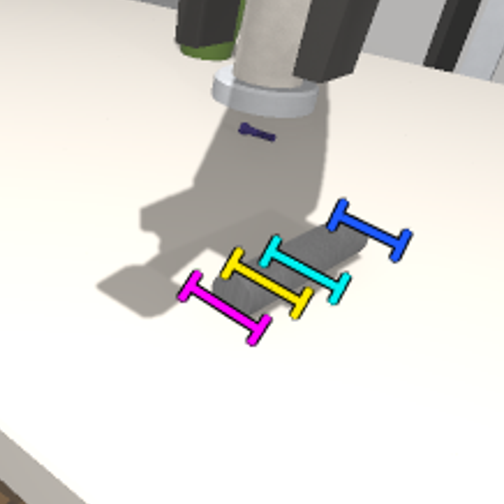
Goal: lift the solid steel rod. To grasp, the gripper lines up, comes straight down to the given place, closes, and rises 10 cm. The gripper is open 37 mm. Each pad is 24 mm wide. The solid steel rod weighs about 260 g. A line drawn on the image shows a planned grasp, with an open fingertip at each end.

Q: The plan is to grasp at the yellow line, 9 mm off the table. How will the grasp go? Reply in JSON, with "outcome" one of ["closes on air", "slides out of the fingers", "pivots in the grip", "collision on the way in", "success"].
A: {"outcome": "success"}
